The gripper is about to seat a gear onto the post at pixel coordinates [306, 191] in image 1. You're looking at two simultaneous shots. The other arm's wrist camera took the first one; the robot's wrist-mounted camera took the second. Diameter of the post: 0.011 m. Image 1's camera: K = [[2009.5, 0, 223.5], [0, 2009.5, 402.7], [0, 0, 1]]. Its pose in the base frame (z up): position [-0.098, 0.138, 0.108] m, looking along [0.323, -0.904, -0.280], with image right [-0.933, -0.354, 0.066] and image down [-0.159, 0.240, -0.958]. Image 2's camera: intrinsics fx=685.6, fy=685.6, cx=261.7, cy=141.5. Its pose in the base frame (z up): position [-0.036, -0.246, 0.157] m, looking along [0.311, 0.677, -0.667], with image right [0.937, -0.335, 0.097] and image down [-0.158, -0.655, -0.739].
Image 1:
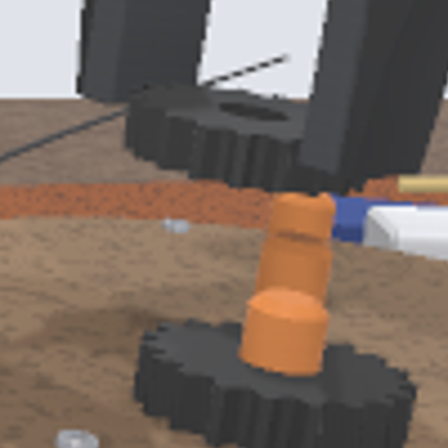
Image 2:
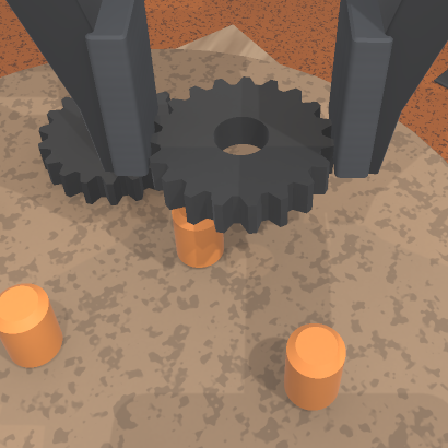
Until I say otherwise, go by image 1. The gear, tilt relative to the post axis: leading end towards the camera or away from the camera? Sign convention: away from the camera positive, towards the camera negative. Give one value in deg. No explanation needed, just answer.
2.0
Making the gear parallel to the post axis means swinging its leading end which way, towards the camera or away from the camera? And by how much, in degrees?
Towards, 2.0°
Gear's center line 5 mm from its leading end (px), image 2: (241, 145)
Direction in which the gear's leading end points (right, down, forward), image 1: [-0.16, 0.93, 0.32]
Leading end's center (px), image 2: (242, 162)
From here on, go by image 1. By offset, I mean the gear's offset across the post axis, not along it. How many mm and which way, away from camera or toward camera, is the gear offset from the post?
38 mm toward the camera.
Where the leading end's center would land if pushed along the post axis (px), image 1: (234, 222)
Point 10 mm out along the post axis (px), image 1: (317, 134)
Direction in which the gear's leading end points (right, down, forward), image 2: [0.00, 0.72, 0.69]
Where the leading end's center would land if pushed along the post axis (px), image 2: (242, 191)
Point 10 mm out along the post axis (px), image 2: (320, 317)
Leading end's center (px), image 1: (244, 163)
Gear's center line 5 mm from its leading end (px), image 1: (250, 131)
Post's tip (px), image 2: (316, 345)
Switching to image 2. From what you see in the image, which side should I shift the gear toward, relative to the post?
The right
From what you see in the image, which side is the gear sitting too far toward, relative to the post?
The left
